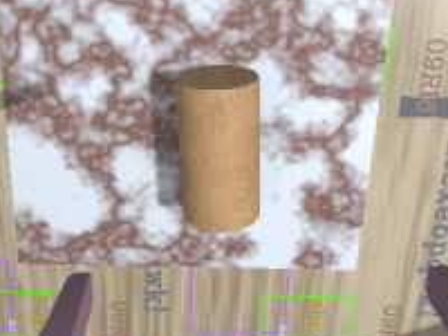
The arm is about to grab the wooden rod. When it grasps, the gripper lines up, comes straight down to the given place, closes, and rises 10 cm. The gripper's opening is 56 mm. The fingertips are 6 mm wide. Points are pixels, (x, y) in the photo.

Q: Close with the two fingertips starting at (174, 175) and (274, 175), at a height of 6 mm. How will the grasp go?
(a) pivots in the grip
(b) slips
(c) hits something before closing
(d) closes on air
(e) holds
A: e
